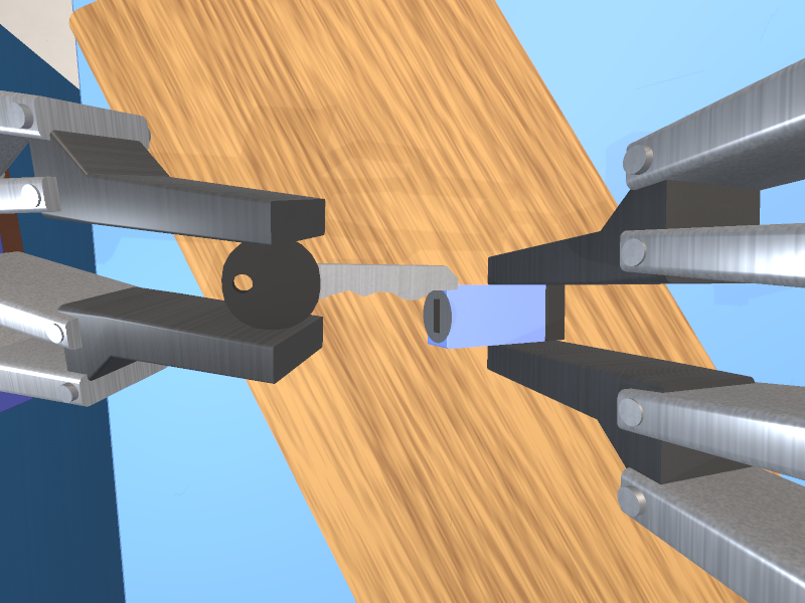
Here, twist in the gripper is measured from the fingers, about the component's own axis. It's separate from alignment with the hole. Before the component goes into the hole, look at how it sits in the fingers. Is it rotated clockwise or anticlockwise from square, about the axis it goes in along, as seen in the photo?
It's rotated anticlockwise from square.
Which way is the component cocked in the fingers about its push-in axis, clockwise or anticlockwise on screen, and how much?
anticlockwise, 6°
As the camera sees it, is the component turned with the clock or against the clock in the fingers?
against
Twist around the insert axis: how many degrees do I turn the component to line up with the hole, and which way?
9°, counterclockwise
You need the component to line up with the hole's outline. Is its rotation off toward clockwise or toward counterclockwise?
It's off toward clockwise.
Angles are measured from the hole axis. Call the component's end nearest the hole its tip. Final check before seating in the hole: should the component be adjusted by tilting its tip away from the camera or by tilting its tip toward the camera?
It should be adjusted by tilting its tip 11° away from the camera.
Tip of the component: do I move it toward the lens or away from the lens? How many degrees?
Away from the lens, 11°
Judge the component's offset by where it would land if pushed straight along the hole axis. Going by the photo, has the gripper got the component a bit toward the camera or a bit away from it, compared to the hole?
A bit toward the camera, 10 mm.
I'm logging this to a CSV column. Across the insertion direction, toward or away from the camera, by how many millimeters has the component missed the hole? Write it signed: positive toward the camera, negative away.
10
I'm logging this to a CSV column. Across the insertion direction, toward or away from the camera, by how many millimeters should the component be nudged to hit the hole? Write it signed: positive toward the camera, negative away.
-10
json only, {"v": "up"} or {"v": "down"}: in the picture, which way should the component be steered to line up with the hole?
{"v": "down"}
